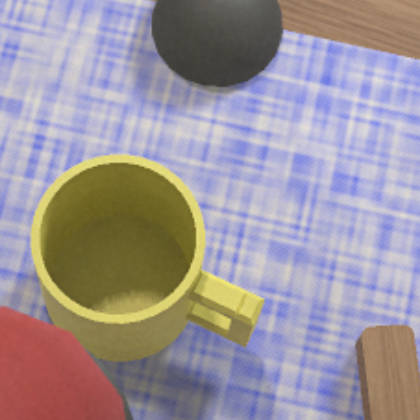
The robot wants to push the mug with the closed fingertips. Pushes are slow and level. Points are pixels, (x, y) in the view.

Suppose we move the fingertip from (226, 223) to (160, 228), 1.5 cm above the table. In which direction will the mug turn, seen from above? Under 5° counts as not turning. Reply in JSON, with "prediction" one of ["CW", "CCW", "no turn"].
{"prediction": "CCW"}
